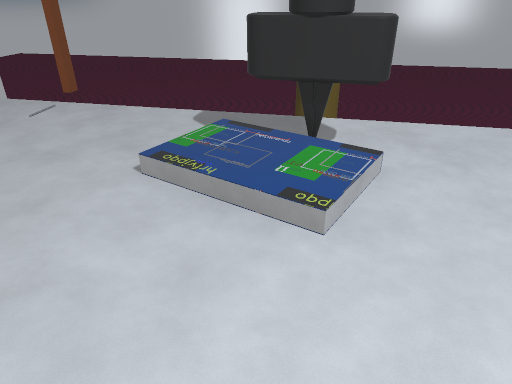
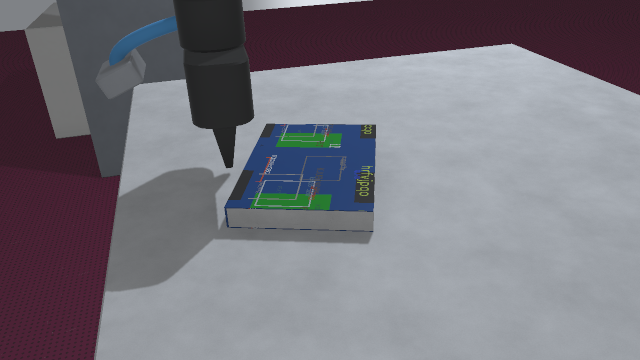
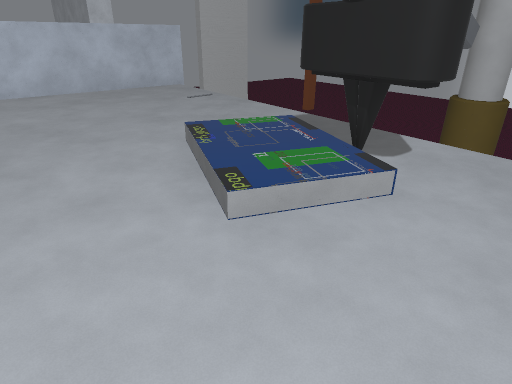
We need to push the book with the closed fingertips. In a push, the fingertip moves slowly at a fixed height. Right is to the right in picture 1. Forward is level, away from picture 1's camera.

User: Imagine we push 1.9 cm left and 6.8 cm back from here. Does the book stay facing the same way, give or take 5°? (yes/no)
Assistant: no
